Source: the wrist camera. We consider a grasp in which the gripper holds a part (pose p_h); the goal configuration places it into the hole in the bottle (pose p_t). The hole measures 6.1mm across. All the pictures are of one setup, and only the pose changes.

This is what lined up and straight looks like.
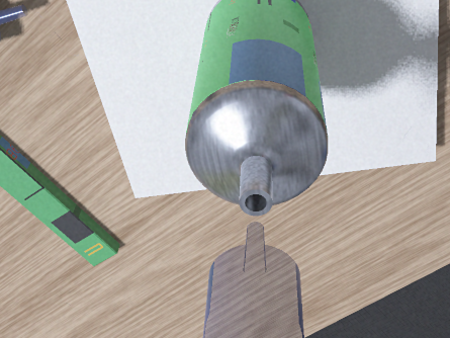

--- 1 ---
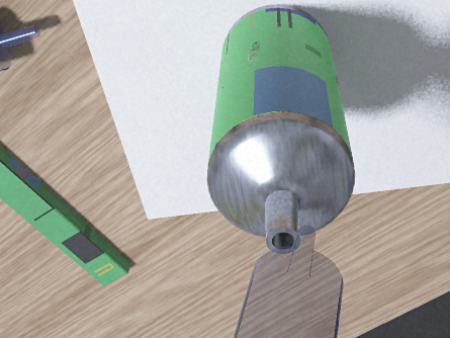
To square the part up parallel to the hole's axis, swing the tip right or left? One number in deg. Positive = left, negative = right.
+10
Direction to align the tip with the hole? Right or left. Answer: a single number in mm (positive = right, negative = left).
-6.6
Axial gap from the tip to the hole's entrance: 0.6 mm
